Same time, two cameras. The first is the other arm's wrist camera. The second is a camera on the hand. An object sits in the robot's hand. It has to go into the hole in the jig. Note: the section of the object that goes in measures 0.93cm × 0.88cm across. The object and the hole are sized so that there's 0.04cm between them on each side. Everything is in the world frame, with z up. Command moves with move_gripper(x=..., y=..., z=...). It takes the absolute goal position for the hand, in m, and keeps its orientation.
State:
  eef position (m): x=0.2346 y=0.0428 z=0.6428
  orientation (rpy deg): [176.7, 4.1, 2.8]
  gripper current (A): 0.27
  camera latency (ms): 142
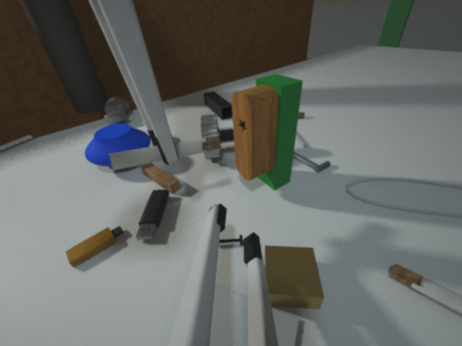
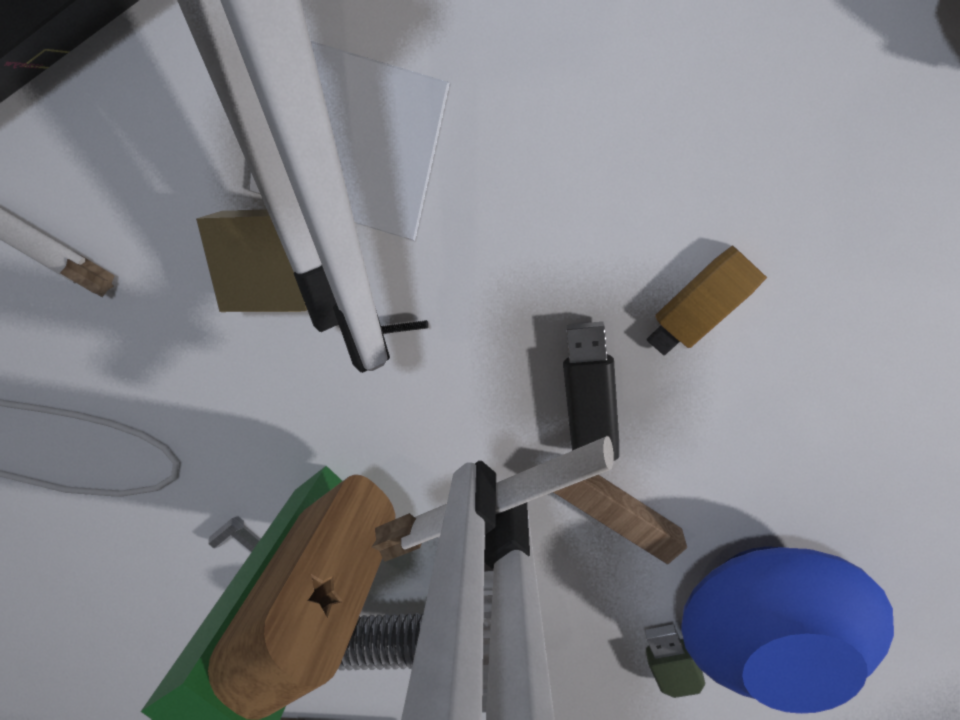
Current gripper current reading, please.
0.27 A
